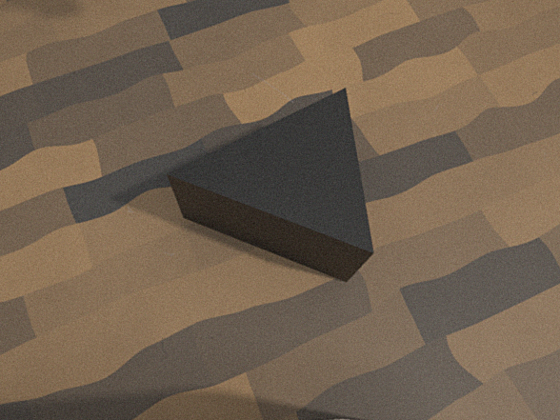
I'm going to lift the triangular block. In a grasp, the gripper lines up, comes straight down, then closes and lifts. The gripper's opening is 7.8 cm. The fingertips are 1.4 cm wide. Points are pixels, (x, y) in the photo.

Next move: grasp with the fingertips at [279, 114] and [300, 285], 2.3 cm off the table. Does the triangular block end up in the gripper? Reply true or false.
true
